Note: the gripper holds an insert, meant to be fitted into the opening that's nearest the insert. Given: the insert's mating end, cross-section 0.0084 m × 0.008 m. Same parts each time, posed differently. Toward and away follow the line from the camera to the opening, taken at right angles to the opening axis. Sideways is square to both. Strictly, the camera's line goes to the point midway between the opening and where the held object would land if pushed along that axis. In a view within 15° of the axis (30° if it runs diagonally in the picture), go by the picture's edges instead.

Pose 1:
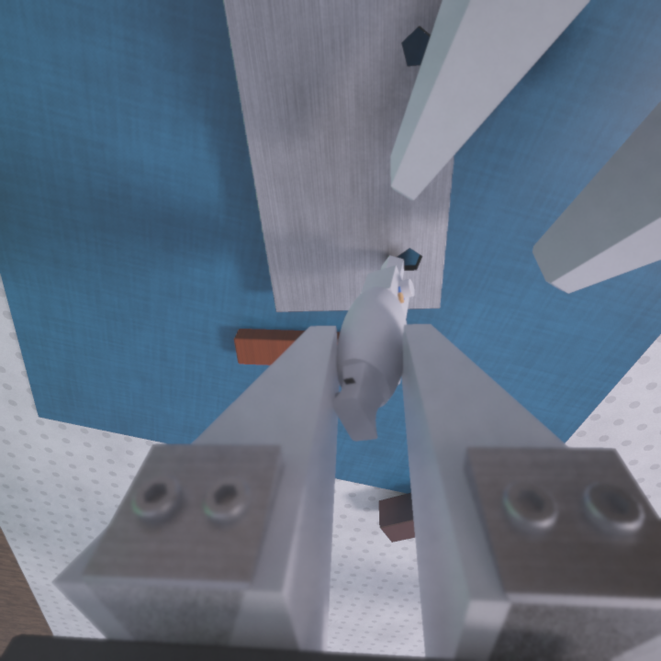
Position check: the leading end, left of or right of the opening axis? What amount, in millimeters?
5.8 mm left
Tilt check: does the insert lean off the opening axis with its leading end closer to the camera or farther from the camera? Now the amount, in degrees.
0 deg
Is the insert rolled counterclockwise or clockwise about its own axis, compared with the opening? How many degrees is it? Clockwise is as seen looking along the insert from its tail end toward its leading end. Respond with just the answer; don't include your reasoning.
21 deg counterclockwise
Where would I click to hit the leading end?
(393, 265)
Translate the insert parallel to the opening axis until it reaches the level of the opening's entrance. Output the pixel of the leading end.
(393, 261)
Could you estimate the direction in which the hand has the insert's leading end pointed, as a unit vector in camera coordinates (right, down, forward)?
[0.24, -0.58, 0.78]

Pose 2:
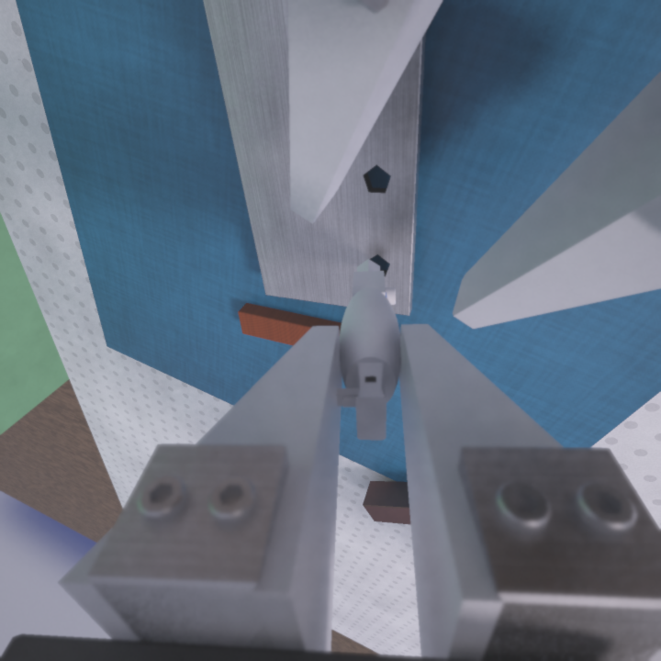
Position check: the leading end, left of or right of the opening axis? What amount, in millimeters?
2.4 mm left
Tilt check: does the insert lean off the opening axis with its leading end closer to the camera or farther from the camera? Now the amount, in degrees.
11 deg farther
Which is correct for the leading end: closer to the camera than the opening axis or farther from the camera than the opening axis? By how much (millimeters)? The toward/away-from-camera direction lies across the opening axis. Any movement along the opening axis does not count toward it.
0.6 mm closer
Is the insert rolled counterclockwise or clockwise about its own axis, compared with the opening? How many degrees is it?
0 deg
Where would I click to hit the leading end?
(368, 269)
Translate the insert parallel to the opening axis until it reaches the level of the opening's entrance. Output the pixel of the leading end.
(373, 261)
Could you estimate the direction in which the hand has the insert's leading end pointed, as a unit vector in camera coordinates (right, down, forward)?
[0.07, -0.56, 0.82]

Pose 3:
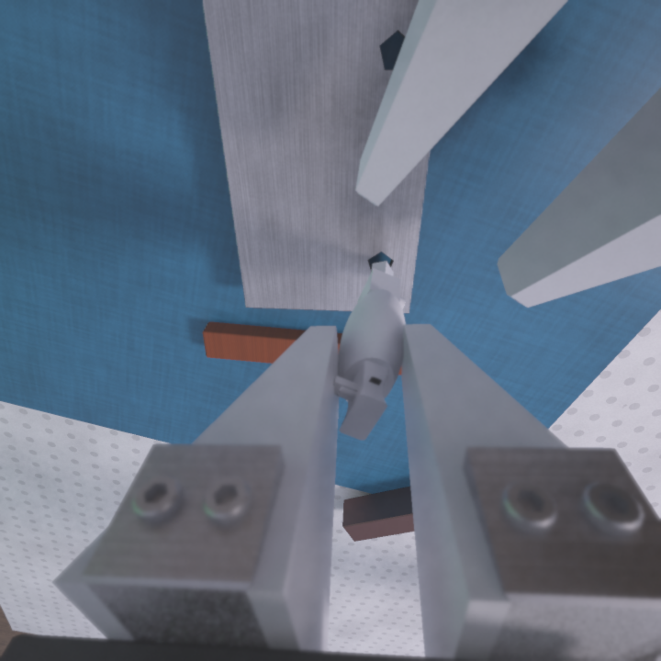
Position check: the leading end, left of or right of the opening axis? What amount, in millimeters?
0.2 mm right
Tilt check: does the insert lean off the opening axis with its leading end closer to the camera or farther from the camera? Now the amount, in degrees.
1 deg farther
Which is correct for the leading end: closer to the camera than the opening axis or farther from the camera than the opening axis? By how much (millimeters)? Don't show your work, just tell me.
1.8 mm farther
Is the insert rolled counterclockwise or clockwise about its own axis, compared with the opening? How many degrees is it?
20 deg clockwise
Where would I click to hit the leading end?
(381, 270)
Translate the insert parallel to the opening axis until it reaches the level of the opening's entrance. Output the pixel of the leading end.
(381, 268)
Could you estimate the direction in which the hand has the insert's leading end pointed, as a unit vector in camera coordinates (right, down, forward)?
[0.16, -0.55, 0.82]
